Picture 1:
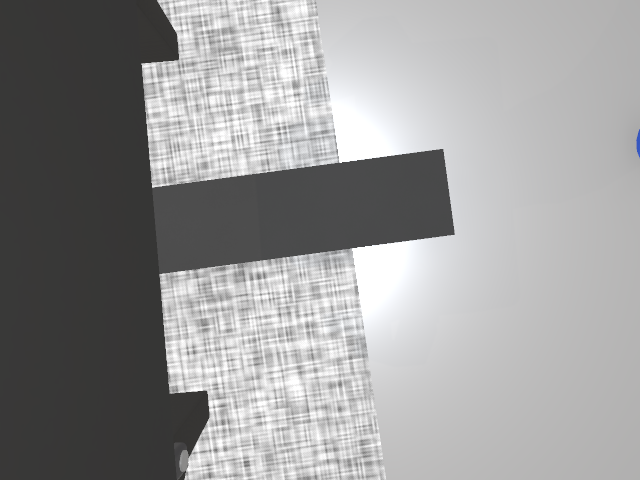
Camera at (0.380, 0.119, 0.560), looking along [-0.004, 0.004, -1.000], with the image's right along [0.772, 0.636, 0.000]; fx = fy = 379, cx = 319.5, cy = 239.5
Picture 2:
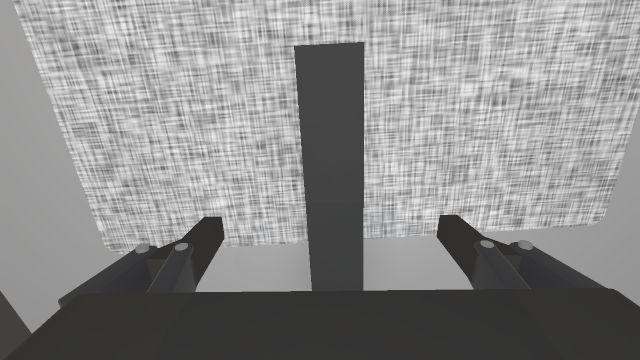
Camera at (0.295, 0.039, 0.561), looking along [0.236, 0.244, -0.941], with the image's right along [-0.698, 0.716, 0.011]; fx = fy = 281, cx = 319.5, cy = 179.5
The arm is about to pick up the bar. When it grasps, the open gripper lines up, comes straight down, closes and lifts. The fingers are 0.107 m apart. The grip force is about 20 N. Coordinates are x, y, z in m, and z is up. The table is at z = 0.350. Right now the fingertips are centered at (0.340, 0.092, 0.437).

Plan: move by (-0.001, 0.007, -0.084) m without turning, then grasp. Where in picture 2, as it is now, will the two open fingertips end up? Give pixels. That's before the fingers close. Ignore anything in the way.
(265, 178) and (401, 177)

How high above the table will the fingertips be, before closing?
0.003 m

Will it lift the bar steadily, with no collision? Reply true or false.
true

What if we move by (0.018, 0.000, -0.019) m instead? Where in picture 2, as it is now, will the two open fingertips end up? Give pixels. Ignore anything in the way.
(214, 231) and (399, 229)

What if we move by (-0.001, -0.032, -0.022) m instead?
(188, 170) and (385, 169)
